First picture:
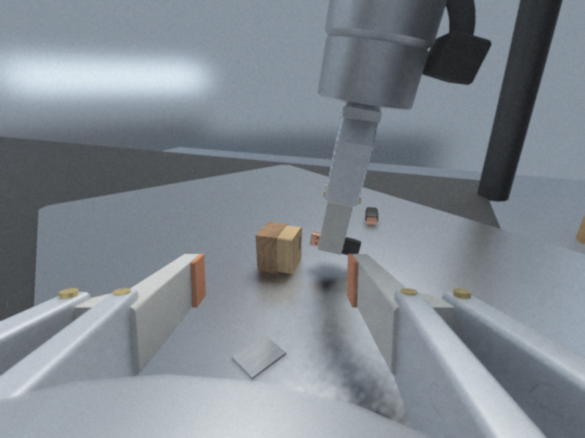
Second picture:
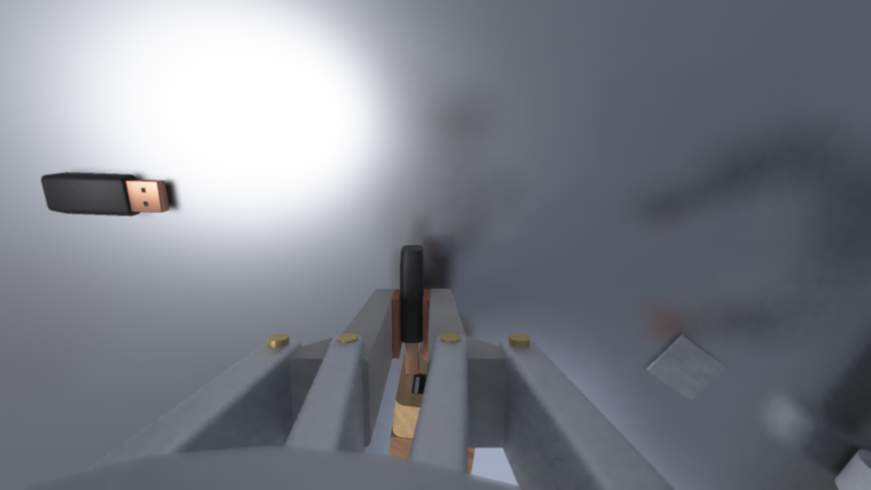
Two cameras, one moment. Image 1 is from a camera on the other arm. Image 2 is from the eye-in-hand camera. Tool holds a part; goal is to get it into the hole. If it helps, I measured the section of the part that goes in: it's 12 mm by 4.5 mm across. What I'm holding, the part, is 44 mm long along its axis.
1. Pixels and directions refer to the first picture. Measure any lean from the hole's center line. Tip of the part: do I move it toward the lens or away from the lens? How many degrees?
Away from the lens, 9.7°
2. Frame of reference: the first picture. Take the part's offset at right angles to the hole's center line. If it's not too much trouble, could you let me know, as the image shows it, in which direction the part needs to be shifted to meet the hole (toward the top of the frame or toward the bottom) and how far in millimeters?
Toward the bottom of the frame, 5.7 mm
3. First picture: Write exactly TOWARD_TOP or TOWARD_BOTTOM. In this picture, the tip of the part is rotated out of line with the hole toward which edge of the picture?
TOWARD_TOP
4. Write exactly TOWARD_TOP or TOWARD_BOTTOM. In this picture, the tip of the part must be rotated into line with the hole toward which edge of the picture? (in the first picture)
TOWARD_BOTTOM
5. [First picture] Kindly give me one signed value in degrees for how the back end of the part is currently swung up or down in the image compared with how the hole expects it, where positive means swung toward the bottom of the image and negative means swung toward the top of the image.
+5.0°
